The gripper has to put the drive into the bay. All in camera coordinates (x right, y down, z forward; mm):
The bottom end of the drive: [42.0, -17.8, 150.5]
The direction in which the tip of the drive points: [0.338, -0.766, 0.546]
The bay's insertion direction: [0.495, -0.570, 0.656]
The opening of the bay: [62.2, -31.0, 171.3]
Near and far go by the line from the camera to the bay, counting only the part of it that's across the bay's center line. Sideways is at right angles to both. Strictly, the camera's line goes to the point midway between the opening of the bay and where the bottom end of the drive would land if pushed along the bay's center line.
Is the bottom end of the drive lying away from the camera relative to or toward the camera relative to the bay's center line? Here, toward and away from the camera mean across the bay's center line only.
Toward
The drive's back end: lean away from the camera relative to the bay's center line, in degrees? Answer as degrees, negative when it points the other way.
10
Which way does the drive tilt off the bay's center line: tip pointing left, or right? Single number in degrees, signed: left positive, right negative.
12
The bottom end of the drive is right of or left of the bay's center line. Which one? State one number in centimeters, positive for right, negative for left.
-0.62
